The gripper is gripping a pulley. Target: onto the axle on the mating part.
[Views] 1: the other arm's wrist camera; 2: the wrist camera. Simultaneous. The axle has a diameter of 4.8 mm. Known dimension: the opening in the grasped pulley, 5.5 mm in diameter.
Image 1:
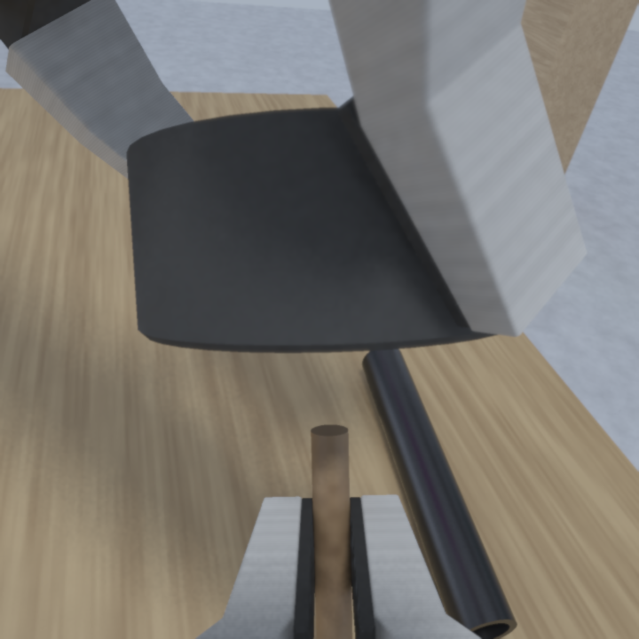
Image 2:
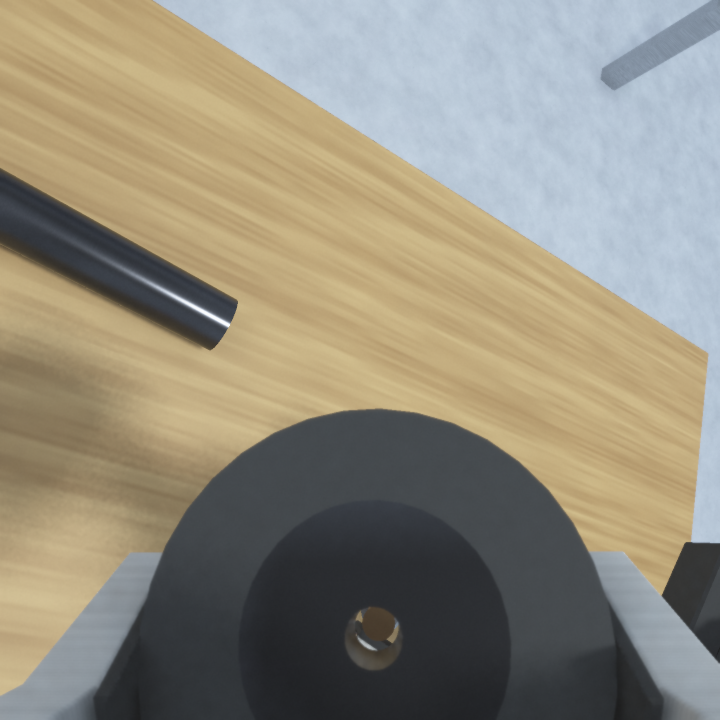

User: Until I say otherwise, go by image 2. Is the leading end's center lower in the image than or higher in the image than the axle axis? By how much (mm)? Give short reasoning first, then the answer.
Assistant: Leading end at (376,626), axle at (378,623)
Gap along the axis ≈ 13.5 mm
Pushed straight on, it lands at (377,621)
Its miss has a component of 2.0 px up in the image
Scale that way ≈ 7.49 px/mm
Offset = 2.0 / 7.49 = 0.3 mm
=> 0.3 mm higher
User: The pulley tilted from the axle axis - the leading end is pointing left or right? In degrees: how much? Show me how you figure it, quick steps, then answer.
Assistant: Leading end at (376,626)
10 mm back along its center line: (375,631)
If it were straight, that would be at (375,631)
The difference has a component of 0.4 px left
At about 9.14 px/mm, that's 0.4 / 9.14 = 0.0 mm
Its rear end leans asin(0.0 / 10) = 0° that way
=> 0 degrees
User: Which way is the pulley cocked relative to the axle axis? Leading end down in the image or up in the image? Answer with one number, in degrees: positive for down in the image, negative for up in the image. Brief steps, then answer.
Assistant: Leading end at (376,626)
10 mm back along its center line: (375,631)
If it were straight, that would be at (375,631)
The difference has a component of 0.2 px down in the image
At about 9.96 px/mm, that's 0.2 / 9.96 = 0.0 mm
Its rear end leans asin(0.0 / 10) = 0° that way
=> 0
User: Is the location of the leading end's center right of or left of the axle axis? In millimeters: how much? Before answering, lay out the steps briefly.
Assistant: Leading end at (376,626), axle at (378,623)
Gap along the axis ≈ 13.5 mm
Pushed straight on, it lands at (377,621)
Its miss has a component of 1.0 px left
Scale that way ≈ 6.91 px/mm
Offset = 1.0 / 6.91 = 0.1 mm
=> 0.1 mm left
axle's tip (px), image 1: (329,430)
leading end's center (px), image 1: (328,323)
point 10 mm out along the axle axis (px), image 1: (327,352)
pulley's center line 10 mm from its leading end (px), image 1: (326,242)
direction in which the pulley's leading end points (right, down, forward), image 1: [0.03, 0.99, 0.10]
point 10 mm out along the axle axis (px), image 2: (378,627)
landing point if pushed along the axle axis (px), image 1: (330,429)
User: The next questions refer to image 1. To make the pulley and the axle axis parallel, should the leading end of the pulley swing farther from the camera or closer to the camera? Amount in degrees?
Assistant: 0 degrees
